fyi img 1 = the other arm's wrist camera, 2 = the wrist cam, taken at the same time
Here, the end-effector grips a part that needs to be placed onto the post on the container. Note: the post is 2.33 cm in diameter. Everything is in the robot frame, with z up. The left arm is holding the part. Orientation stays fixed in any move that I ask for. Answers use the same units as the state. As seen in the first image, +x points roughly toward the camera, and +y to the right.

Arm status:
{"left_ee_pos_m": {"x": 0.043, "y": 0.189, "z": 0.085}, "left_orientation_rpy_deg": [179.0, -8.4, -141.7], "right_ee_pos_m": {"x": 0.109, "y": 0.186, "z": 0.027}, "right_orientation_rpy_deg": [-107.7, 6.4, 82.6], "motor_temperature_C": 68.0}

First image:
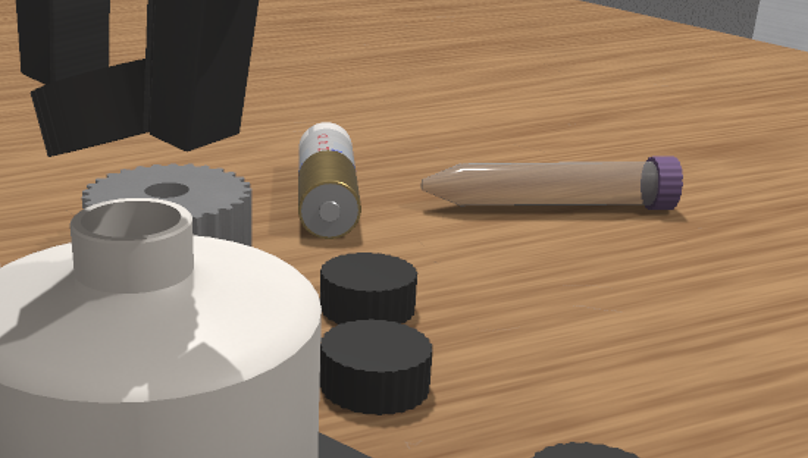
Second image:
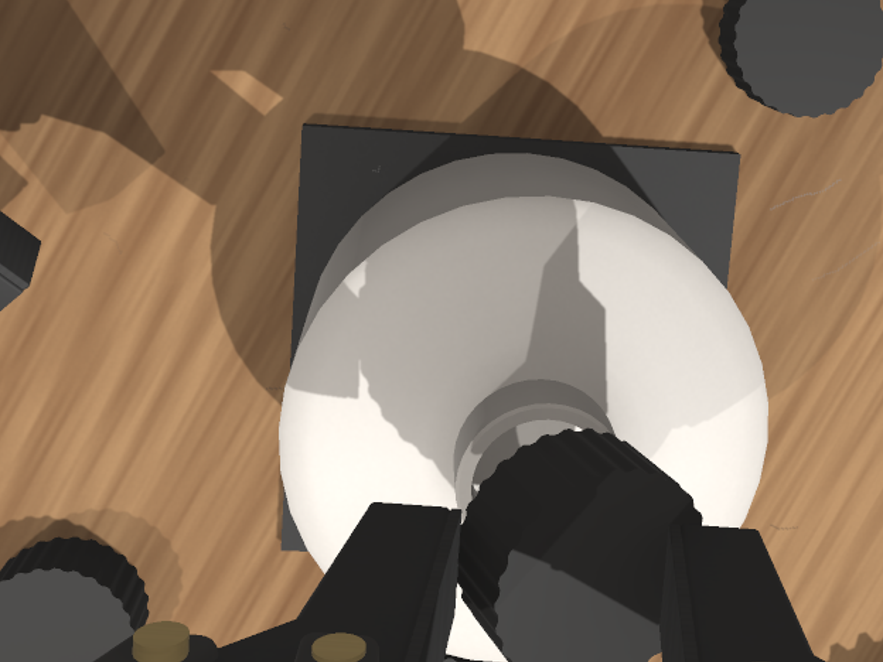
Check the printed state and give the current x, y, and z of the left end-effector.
{"x": 0.043, "y": 0.189, "z": 0.085}
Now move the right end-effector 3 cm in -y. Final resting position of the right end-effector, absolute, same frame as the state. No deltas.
{"x": 0.109, "y": 0.156, "z": 0.027}
